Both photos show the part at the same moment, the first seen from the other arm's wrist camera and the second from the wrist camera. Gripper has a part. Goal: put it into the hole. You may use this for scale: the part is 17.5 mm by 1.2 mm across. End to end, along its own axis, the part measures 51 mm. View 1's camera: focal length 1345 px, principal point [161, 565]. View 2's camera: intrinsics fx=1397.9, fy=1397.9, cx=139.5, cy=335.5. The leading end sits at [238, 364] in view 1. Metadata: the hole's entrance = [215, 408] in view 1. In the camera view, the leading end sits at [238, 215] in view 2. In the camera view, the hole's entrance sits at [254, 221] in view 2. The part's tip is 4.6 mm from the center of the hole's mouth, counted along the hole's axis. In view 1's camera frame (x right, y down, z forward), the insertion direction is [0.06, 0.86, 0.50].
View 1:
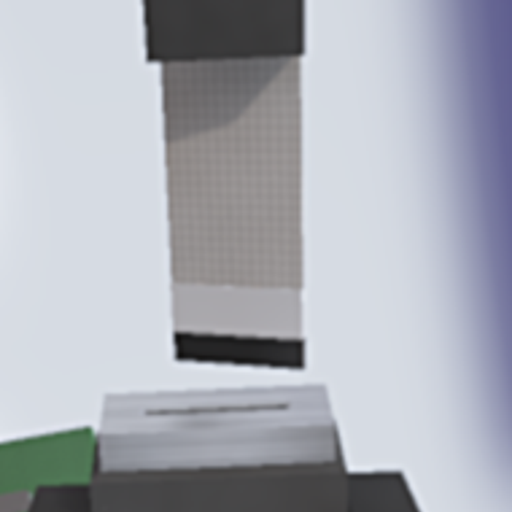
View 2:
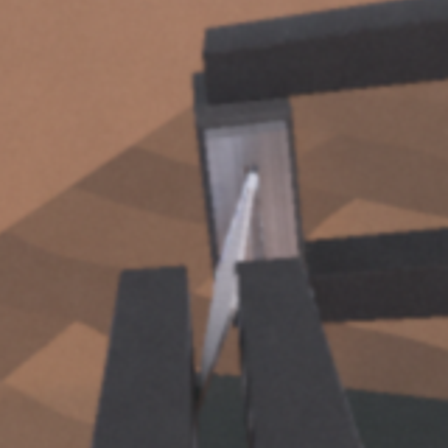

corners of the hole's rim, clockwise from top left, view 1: [144, 408], [286, 402], [287, 407], [143, 414]
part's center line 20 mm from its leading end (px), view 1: [234, 202]
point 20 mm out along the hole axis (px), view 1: [209, 253]
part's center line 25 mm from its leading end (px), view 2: [227, 281]
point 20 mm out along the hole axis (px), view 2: [262, 270]
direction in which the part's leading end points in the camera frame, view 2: [0.12, -0.45, 0.89]
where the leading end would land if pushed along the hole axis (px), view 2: [236, 204]
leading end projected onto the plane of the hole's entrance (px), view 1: [239, 398]
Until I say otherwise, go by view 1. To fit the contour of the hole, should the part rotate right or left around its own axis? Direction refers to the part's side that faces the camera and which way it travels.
right
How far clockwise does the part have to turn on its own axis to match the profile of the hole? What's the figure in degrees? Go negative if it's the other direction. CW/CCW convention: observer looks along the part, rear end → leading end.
-23.4
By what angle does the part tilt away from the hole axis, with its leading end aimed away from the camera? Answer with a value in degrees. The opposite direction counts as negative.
-6.2
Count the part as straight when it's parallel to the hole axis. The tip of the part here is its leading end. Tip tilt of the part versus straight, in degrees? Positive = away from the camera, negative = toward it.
-6.2°
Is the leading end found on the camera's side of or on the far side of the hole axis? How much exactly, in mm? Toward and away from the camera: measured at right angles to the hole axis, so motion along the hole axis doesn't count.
2.6 mm to the far side
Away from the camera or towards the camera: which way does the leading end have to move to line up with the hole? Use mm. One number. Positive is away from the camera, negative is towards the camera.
-2.6
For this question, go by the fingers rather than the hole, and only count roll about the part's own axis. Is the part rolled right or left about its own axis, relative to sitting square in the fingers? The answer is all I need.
left
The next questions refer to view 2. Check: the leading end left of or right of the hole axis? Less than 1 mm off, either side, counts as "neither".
left
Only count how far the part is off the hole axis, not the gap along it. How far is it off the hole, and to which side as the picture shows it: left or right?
2.5 mm to the left
